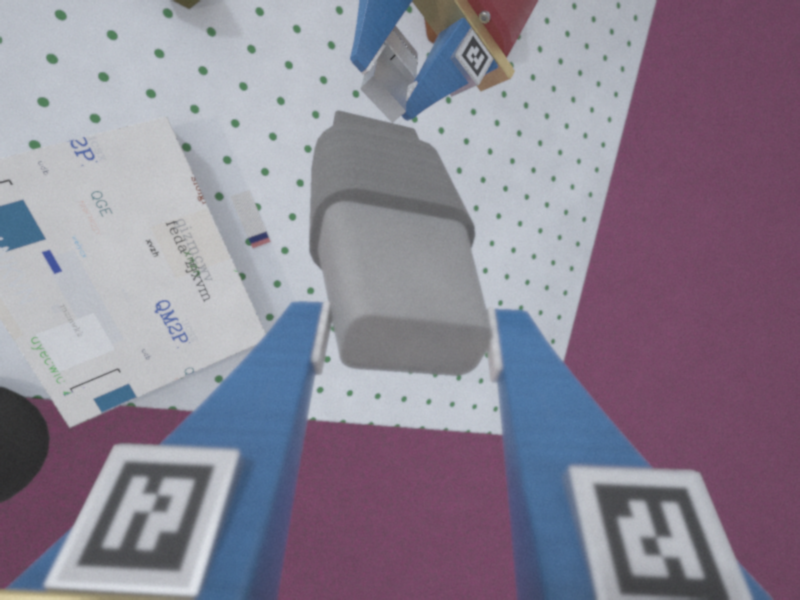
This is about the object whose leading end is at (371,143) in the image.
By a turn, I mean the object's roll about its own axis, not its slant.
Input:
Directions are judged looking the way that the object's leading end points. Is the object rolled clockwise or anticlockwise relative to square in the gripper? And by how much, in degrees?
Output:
Clockwise, 15°
